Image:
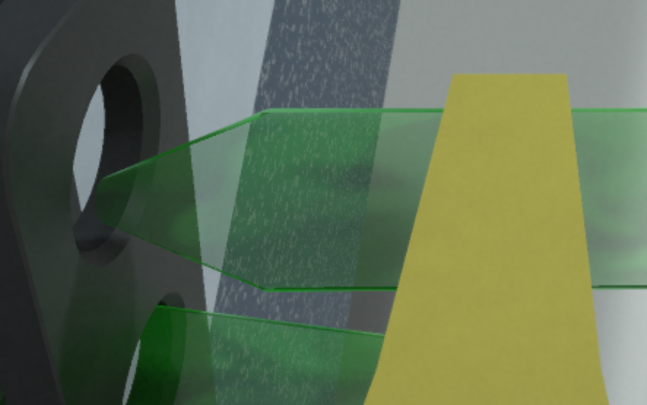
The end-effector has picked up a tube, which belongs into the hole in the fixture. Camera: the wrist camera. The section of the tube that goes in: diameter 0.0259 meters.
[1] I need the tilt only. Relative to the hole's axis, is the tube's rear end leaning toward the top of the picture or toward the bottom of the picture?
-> up

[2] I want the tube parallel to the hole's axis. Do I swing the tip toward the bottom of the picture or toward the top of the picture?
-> up

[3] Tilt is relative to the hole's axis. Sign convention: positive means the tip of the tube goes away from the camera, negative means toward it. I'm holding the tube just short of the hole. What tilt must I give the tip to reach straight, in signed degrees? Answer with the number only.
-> -4.7

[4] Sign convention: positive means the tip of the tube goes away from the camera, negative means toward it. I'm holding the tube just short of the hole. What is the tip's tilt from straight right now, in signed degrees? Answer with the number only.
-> 4.7

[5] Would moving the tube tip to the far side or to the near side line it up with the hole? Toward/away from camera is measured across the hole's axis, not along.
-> far side

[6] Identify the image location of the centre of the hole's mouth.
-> (120, 159)

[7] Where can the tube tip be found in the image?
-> (105, 199)

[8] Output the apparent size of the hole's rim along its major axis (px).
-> 189 px

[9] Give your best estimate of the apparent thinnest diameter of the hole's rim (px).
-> 71 px

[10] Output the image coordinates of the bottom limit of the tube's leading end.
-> (104, 222)

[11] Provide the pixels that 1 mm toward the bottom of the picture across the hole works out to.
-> 6.9

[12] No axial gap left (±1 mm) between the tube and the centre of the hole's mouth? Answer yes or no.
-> yes

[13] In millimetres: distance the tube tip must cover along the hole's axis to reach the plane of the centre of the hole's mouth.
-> 1 mm

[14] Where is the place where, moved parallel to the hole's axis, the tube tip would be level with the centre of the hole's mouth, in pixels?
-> (100, 199)

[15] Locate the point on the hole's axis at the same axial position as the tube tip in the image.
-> (124, 160)

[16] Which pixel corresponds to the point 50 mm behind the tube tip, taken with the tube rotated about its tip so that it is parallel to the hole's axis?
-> (457, 248)
